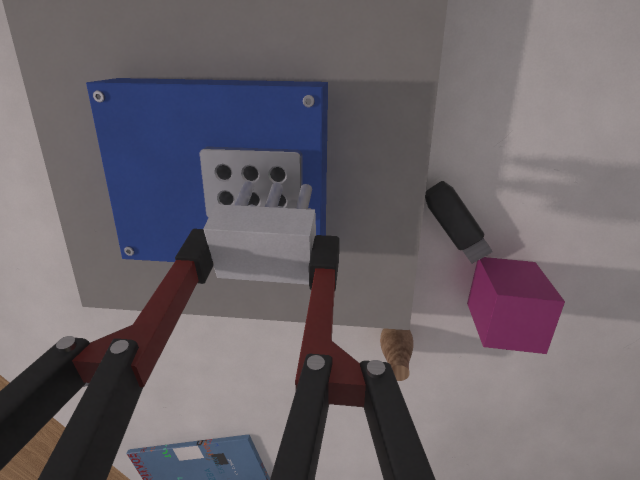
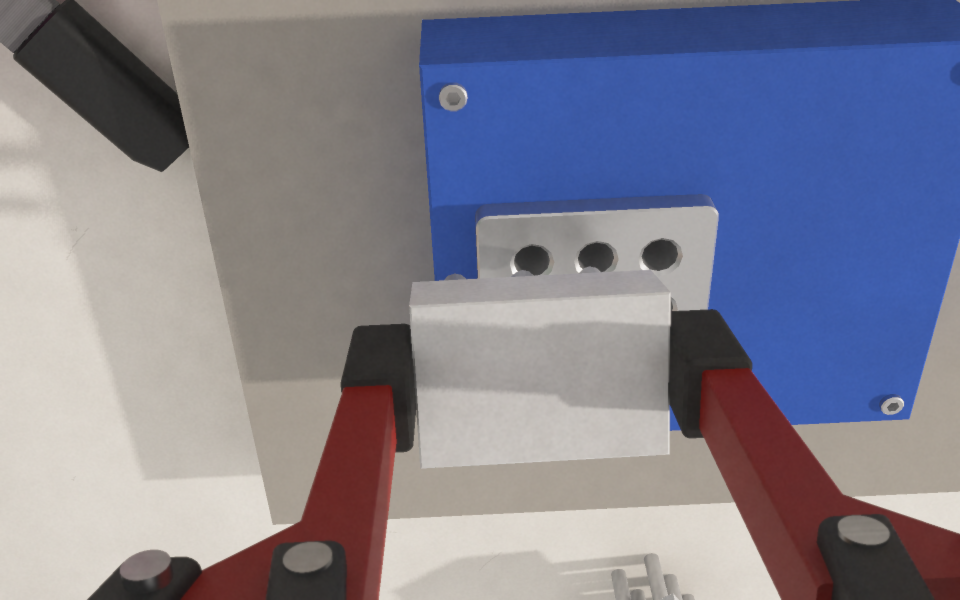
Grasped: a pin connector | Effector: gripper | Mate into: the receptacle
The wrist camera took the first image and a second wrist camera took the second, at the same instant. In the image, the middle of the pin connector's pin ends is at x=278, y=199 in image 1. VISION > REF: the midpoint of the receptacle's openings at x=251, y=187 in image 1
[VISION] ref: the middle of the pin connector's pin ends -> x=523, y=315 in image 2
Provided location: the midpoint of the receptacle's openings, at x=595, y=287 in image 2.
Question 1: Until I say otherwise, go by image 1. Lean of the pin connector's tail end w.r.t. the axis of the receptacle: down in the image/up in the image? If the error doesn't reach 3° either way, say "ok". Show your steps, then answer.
Leading end at x=278, y=199
30 mm back along its center line: x=263, y=248
If it were straight, that would be at x=262, y=226
The difference has a component of 23.6 px down in the image
At about 2.53 px/mm, that's 23.6 / 2.53 = 9.3 mm
Its tail end leans asin(9.3 / 30) = 18° that way, so its leading end points up in the image
Answer: Down
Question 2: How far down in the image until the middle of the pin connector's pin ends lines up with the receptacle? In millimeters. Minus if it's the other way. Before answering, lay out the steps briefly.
Leading end at x=278, y=199, receptacle at x=251, y=187
Gap along the axis ≈ 10.2 mm
Pushed straight in, it lands at x=283, y=191
Its miss has a component of 3.2 px down in the image
Scale that way ≈ 2.18 px/mm
Offset = 3.2 / 2.18 = 1.5 mm
Answer: -1.5
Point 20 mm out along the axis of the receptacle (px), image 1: x=238, y=202
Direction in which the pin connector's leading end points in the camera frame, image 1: [0.12, -0.68, 0.73]
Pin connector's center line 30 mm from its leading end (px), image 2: x=539, y=371
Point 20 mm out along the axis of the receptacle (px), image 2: x=610, y=350
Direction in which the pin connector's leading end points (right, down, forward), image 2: [-0.03, -0.26, 0.96]
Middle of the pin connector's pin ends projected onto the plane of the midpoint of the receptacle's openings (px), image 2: x=520, y=284
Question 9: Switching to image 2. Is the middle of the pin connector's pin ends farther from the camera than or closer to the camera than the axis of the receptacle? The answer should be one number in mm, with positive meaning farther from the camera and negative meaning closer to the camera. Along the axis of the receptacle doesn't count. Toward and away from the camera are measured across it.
-3.7
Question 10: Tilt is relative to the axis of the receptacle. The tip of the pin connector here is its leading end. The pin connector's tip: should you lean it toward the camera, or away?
toward
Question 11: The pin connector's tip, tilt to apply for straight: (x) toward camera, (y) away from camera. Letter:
x
